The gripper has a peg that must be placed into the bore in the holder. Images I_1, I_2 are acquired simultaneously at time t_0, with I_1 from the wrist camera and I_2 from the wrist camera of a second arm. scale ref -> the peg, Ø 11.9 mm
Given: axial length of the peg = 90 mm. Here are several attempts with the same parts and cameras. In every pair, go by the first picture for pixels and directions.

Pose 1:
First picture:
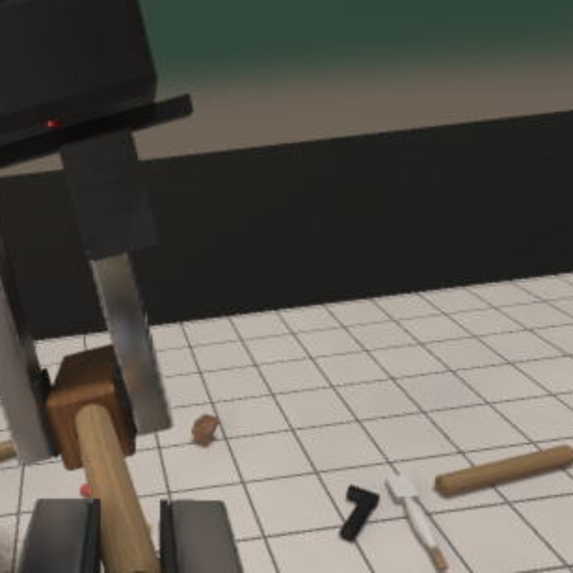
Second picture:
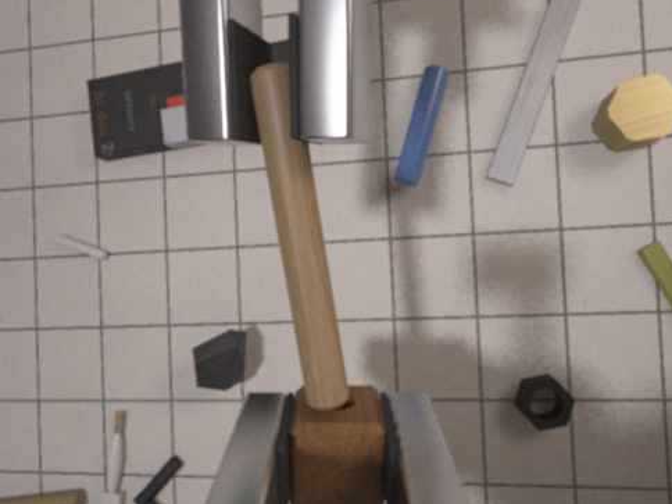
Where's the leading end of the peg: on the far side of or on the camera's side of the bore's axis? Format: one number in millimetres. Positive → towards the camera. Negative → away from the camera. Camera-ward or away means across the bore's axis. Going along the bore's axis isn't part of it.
6.1
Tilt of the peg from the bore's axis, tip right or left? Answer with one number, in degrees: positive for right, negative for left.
-9.4
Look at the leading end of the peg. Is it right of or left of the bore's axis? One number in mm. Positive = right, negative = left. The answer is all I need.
-1.0
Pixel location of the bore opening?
x=93, y=433
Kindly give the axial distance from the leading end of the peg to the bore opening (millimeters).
2.2 mm

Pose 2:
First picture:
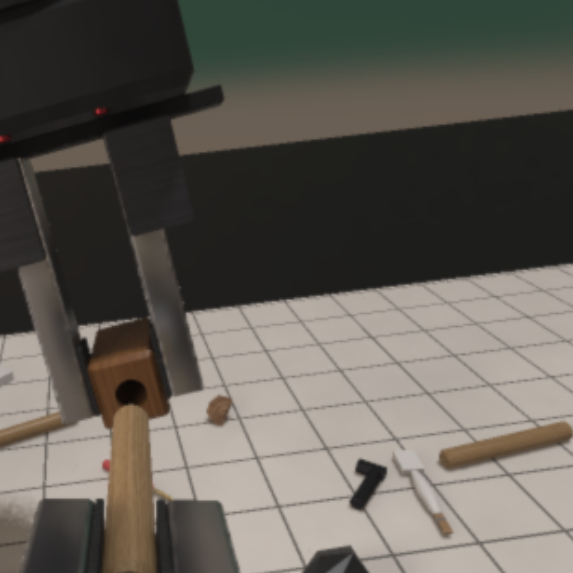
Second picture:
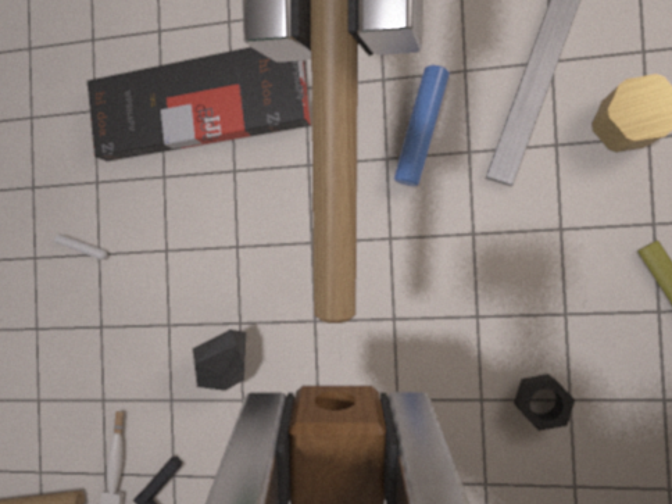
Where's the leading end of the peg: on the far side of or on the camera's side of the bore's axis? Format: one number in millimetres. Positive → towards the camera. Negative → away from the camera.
0.0
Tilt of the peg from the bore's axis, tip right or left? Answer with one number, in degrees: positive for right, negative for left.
0.0
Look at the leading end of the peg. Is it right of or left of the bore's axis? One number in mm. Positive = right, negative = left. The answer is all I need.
0.0
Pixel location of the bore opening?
x=131, y=394
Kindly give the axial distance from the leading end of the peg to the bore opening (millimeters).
24.8 mm

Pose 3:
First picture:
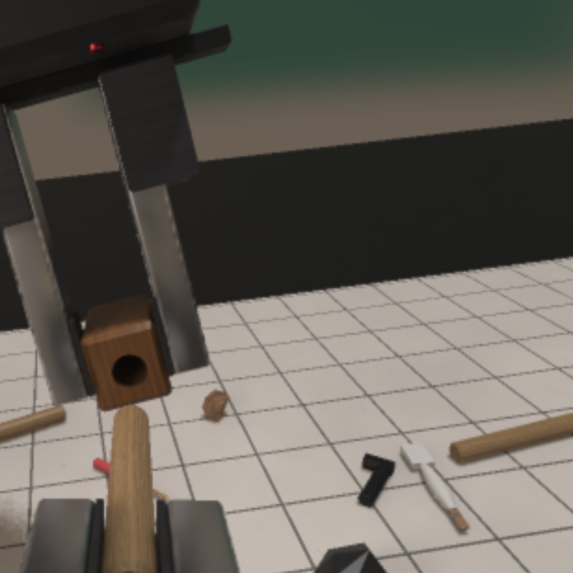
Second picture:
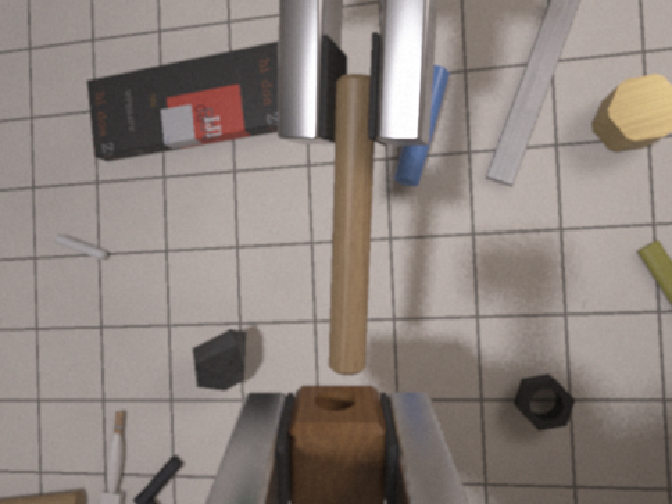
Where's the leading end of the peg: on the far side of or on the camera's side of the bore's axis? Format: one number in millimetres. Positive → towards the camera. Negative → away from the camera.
-16.1
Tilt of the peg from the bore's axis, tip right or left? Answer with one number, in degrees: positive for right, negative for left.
1.5
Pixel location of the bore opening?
x=129, y=371
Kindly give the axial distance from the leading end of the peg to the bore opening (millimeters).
2.6 mm
